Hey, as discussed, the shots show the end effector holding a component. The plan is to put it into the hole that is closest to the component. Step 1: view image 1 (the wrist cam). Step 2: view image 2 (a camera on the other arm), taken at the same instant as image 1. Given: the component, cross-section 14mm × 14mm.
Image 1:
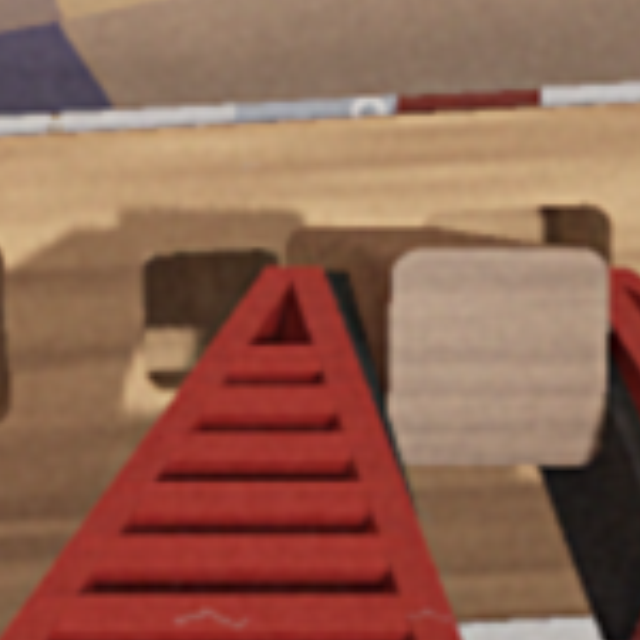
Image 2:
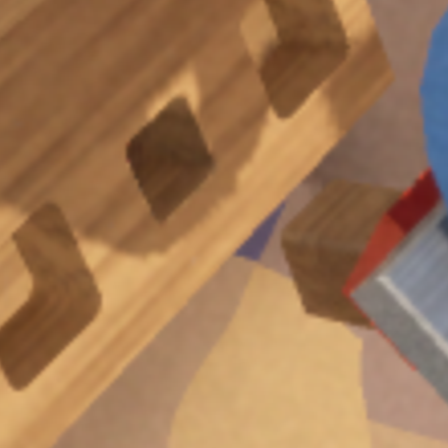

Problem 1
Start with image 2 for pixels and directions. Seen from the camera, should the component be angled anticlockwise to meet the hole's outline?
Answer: Yes
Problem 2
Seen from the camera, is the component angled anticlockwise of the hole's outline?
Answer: No
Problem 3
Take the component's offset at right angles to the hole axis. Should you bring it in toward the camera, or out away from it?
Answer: Out away from it
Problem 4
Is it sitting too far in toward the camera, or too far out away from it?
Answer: Too far in toward the camera
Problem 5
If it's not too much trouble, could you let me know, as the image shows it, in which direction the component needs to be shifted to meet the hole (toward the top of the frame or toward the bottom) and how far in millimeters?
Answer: Toward the top of the frame, 9 mm
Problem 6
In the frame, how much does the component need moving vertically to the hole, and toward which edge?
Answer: 9 mm, toward the top edge
